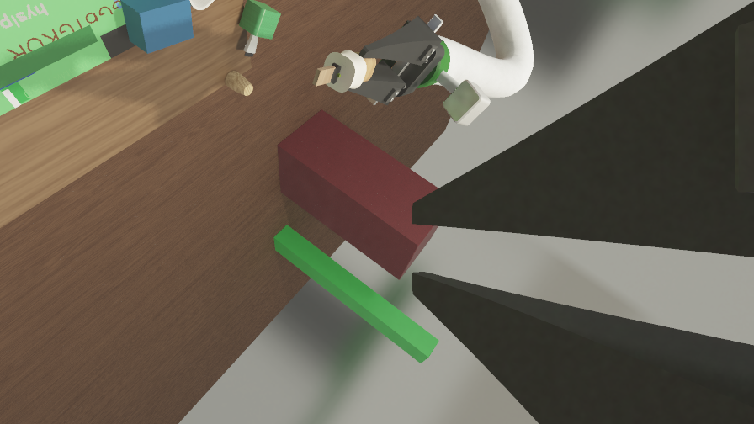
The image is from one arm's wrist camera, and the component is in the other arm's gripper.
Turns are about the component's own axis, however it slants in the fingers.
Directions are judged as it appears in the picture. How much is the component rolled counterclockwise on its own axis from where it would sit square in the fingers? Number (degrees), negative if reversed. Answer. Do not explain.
16
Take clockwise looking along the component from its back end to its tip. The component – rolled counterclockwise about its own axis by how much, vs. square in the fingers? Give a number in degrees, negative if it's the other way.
-16
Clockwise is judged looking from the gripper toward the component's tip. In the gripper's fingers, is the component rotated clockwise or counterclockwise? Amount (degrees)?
Clockwise, 16 degrees
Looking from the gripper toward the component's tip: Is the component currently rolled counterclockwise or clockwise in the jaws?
Clockwise
